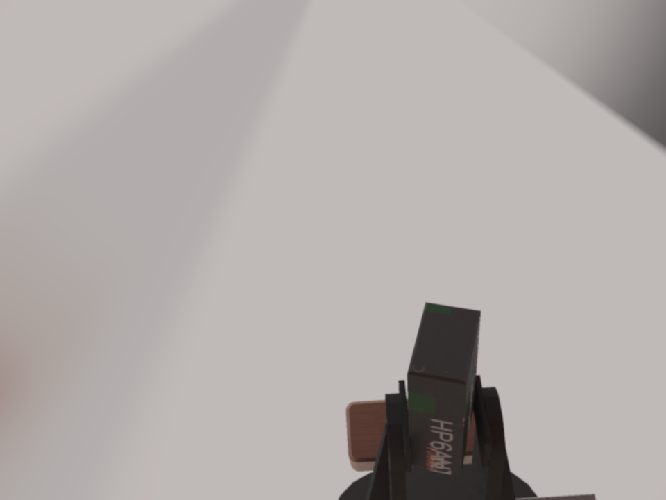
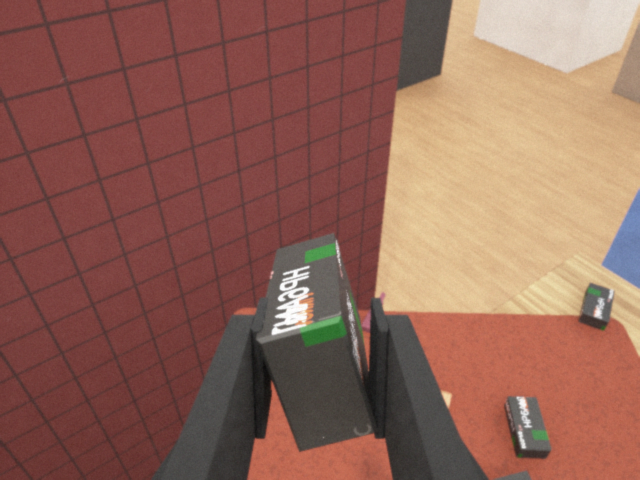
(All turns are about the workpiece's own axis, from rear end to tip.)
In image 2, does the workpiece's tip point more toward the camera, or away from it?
away

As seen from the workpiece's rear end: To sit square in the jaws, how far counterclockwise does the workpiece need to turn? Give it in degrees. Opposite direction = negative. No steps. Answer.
-17
